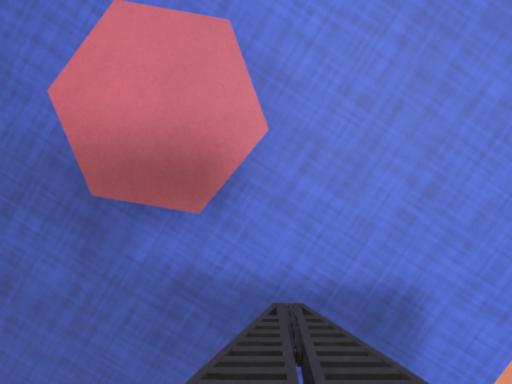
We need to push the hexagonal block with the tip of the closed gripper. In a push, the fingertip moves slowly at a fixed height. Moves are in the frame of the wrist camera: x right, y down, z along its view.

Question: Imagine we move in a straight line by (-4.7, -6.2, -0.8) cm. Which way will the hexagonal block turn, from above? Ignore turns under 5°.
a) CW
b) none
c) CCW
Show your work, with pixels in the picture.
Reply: The push goes from (287, 309) to (142, 123).
In the picture, it goes mostly up.
The center of mass is at (166, 112).
The push's line passes left of the center of mass.
Pushing up, left of the center of mass, turns it clockwise.
Answer: a

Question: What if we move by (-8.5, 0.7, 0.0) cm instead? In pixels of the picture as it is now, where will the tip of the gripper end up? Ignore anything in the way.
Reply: (37, 330)
